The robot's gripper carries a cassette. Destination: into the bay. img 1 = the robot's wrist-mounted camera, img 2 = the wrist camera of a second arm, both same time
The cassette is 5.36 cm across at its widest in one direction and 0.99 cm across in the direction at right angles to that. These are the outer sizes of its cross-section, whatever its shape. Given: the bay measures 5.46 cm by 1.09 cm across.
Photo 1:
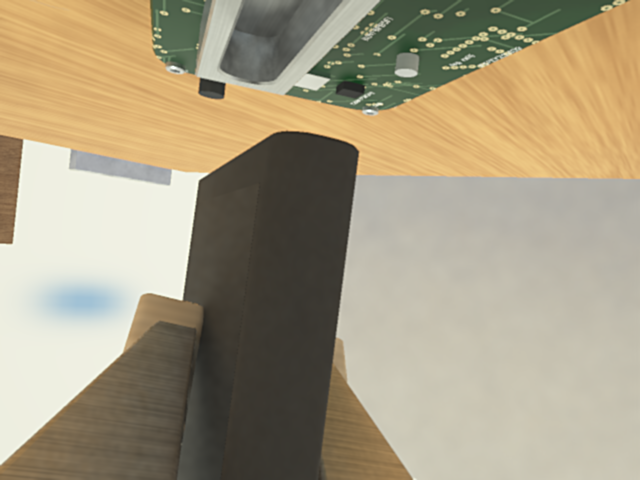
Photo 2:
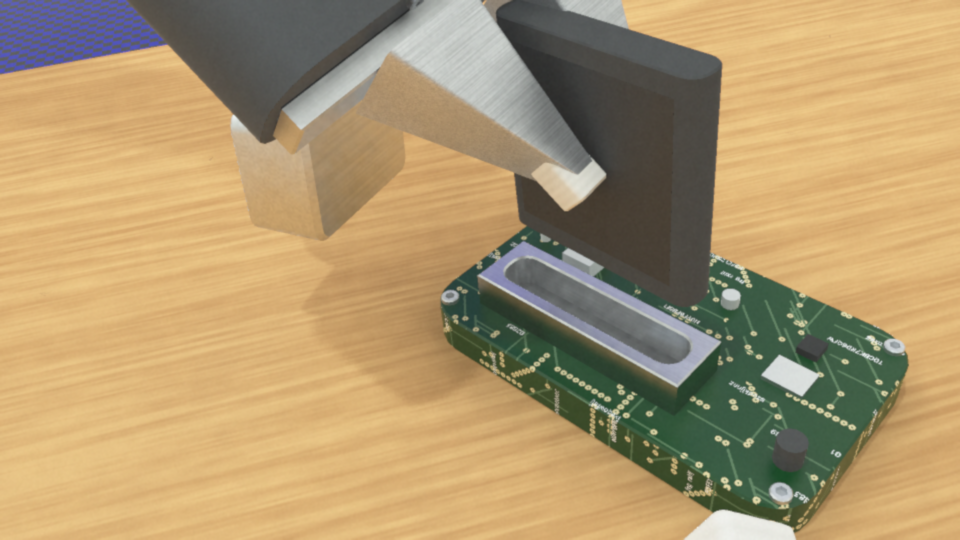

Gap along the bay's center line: 19.6 mm
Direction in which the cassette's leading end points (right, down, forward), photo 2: [0.12, 0.76, 0.64]

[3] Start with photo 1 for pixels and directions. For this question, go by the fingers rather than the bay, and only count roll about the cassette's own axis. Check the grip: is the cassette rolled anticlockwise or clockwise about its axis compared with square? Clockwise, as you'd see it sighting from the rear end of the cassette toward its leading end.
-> Clockwise

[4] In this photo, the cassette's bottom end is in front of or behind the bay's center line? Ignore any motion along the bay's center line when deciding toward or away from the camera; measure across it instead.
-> Behind

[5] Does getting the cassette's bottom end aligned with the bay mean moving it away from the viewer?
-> No
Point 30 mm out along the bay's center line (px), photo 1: x=253, y=238
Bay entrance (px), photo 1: x=277, y=28
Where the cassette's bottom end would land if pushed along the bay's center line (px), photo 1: x=270, y=38
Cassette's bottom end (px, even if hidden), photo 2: x=606, y=252
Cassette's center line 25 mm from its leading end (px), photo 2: x=603, y=163
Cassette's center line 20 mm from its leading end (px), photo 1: x=237, y=301
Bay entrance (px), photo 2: x=592, y=305

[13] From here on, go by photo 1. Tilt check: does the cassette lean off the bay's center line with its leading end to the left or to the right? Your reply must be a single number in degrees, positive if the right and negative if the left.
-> 1
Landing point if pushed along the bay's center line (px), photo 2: x=605, y=312

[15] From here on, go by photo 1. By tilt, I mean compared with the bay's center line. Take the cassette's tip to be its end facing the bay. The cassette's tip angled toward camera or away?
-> away

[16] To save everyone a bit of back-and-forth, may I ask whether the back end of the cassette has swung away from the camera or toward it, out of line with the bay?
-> Toward
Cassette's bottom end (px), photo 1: x=255, y=169
